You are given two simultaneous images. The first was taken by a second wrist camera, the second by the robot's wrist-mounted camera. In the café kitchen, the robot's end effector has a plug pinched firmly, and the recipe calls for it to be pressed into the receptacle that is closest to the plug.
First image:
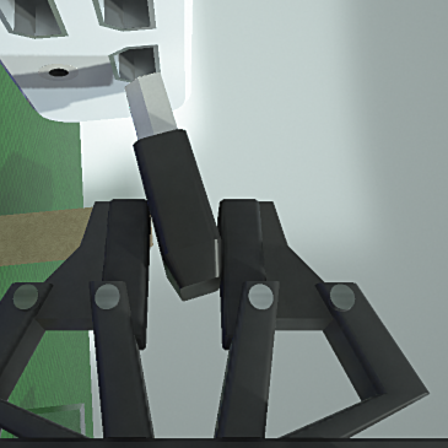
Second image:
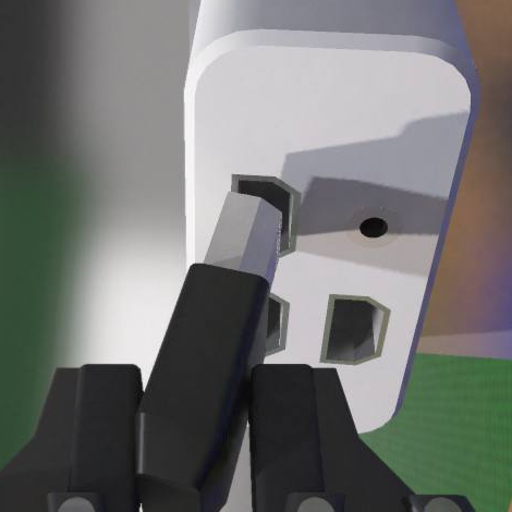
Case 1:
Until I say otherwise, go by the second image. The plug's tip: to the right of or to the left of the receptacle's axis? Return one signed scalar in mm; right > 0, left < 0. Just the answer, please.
-1.5
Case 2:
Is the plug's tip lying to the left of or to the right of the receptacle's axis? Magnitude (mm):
1.5 mm left
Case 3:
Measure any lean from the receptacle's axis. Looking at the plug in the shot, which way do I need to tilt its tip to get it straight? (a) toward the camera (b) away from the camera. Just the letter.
b
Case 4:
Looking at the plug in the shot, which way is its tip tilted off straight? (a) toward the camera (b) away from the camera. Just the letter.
a
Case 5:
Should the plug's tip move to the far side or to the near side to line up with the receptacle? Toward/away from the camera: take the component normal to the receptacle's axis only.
far side
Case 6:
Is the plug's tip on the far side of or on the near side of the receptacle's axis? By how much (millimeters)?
3.4 mm to the near side
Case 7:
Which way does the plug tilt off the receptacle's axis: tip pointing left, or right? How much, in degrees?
11° right
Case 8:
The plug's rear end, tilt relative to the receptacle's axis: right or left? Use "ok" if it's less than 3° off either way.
left
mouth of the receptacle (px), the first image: (135, 65)
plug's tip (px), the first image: (144, 94)
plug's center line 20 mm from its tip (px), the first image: (165, 167)
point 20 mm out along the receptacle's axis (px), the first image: (140, 144)
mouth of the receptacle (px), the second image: (264, 221)
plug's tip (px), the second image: (254, 230)
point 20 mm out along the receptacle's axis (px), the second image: (259, 307)
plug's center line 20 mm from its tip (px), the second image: (223, 330)
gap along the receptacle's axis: 6.3 mm
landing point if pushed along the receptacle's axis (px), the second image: (256, 205)
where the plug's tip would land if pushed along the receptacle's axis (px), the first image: (143, 71)
